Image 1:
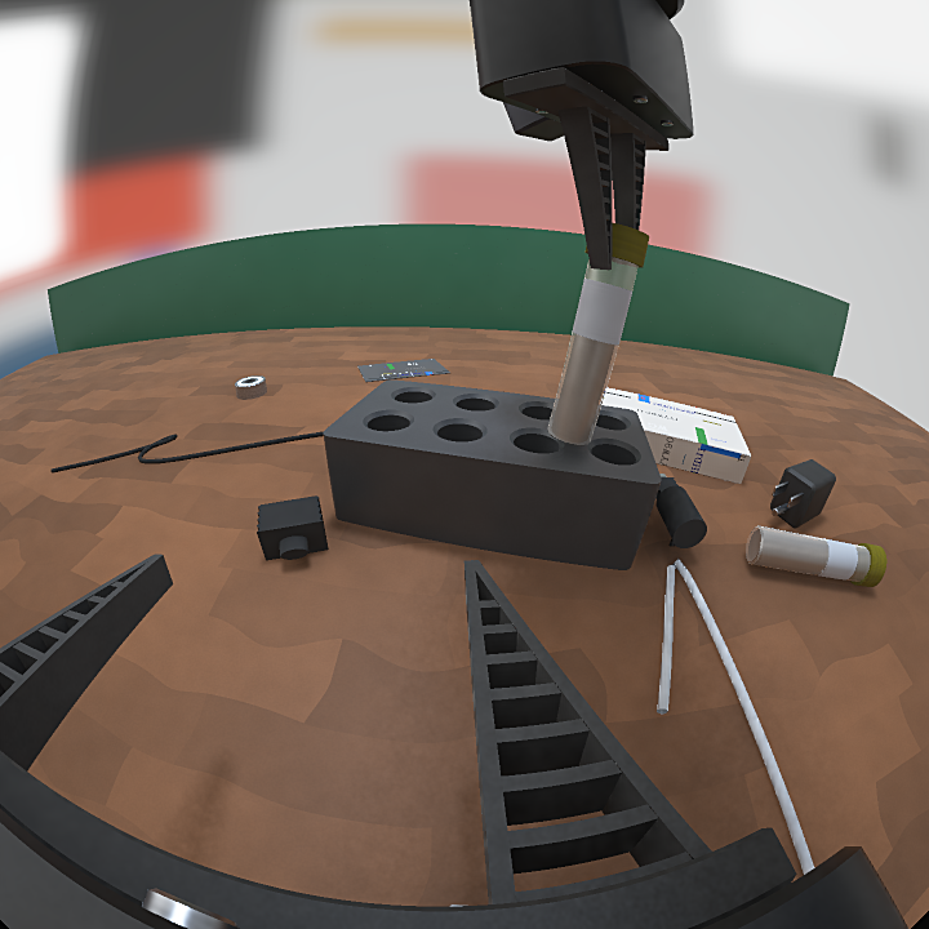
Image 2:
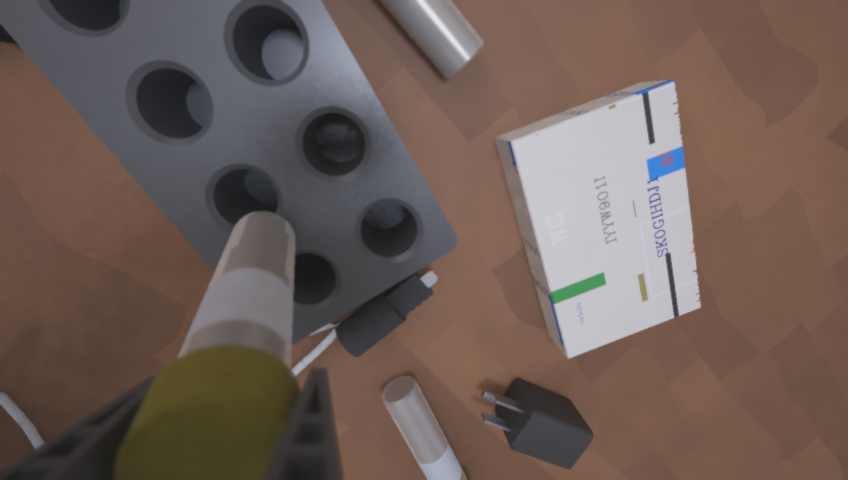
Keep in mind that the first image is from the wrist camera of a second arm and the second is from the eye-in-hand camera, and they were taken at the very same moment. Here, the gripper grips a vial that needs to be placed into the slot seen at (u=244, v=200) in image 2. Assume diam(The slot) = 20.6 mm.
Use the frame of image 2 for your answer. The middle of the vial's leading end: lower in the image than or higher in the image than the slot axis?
Lower

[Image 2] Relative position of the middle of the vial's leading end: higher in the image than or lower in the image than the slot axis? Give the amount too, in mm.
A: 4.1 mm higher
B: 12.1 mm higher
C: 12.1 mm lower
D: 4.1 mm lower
C

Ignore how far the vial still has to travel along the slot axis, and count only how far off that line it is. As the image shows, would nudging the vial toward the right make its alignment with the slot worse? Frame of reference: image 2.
Yes

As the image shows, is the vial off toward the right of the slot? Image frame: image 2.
Yes

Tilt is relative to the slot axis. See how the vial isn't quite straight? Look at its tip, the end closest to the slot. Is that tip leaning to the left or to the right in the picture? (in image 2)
Left

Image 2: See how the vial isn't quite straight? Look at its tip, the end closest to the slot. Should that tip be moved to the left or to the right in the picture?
Right

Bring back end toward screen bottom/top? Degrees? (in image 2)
Toward screen top, 4°

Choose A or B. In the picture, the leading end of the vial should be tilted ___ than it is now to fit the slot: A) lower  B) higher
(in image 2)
A
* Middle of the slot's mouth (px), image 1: [537, 439]
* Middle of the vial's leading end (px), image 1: [568, 436]
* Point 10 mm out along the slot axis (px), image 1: [539, 419]
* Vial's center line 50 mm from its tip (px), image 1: [599, 323]
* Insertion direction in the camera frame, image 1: [-0.03, 0.88, 0.47]
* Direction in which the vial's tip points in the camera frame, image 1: [-0.17, 0.89, 0.43]
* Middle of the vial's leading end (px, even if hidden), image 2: [264, 238]
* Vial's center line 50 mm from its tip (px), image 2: [246, 318]
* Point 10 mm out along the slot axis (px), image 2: [235, 207]
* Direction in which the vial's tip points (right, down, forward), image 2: [-0.26, -0.37, 0.89]
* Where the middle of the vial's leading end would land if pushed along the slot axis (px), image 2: [267, 234]
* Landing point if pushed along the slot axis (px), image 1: [567, 445]

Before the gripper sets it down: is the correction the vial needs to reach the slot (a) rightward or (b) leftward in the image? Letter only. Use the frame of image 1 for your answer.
b

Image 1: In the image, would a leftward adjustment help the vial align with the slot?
Yes
